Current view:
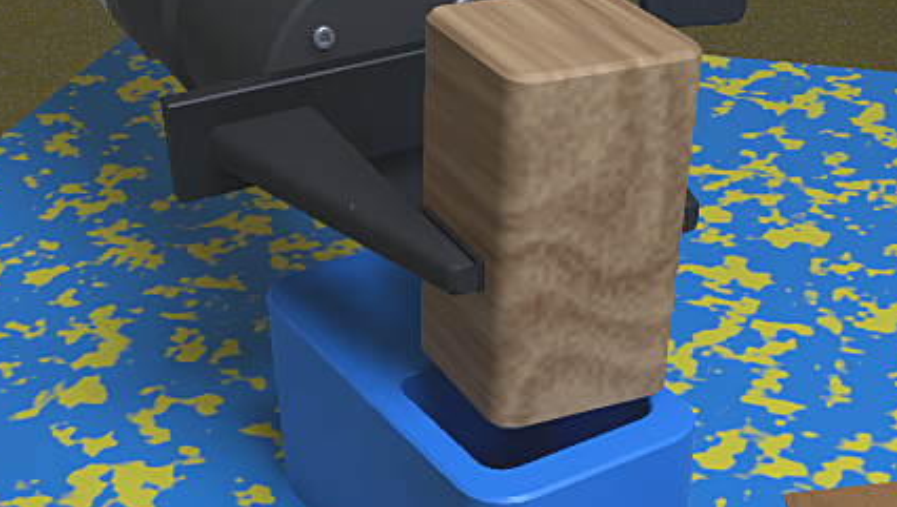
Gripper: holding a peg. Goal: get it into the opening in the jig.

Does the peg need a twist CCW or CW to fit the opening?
It needs a 5.0° twist CCW.
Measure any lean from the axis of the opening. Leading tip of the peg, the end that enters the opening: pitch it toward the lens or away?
Away
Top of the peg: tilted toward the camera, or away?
Away
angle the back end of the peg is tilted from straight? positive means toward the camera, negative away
-2.0°
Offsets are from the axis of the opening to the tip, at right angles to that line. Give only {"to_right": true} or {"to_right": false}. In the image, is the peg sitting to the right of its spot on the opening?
{"to_right": true}
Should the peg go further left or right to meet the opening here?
left
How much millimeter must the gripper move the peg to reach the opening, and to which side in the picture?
3.3 mm to the left
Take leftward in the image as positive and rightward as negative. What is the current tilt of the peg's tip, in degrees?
3.3°
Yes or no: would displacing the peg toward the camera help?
Yes
